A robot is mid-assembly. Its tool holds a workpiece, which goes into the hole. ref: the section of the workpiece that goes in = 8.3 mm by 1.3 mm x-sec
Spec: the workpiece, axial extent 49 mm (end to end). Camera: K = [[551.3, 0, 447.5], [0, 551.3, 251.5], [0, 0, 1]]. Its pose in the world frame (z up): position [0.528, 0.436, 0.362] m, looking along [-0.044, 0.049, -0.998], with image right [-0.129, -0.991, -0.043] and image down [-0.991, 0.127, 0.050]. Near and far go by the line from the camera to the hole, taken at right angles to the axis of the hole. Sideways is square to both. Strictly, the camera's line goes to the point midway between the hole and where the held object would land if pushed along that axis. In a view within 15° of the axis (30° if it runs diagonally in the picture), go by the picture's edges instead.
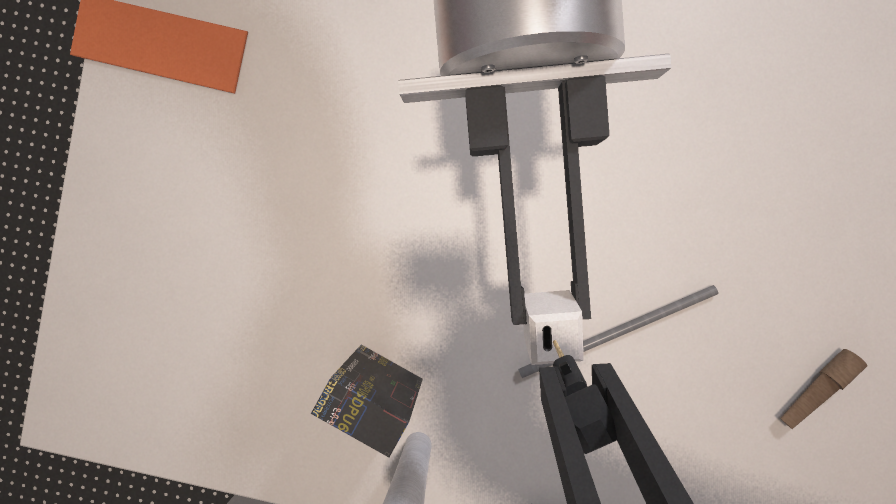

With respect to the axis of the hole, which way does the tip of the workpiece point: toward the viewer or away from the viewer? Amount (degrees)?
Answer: 2° away
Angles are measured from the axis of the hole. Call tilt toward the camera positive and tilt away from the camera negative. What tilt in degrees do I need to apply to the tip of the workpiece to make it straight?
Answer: +2°
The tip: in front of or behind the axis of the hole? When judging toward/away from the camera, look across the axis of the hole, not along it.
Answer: in front
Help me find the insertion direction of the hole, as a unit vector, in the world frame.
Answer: [0.22, 0.00, -0.98]
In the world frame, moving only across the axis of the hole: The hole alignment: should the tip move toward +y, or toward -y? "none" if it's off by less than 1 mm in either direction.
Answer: none
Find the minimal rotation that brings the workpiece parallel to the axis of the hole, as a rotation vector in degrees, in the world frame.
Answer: [0, -2, 0]
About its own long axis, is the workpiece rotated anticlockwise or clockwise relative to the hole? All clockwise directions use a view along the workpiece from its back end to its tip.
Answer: anticlockwise
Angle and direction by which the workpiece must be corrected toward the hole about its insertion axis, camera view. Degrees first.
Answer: 23° clockwise
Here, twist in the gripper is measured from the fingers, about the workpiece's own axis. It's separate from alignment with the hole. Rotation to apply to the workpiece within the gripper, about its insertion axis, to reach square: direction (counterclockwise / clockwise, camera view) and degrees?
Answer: clockwise, 23°
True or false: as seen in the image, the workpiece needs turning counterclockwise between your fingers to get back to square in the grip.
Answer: False
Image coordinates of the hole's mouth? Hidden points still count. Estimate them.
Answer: [547, 338]
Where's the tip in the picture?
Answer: [559, 350]
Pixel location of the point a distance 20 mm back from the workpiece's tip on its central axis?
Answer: [571, 379]
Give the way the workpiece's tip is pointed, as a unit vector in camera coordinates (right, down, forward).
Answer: [0.02, -0.23, 0.97]
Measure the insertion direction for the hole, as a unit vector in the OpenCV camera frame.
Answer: [0.02, -0.26, 0.96]
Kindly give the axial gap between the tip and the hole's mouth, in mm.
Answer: 26.9
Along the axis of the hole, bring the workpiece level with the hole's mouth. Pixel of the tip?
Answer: [546, 318]
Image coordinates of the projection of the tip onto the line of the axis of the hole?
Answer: [560, 373]
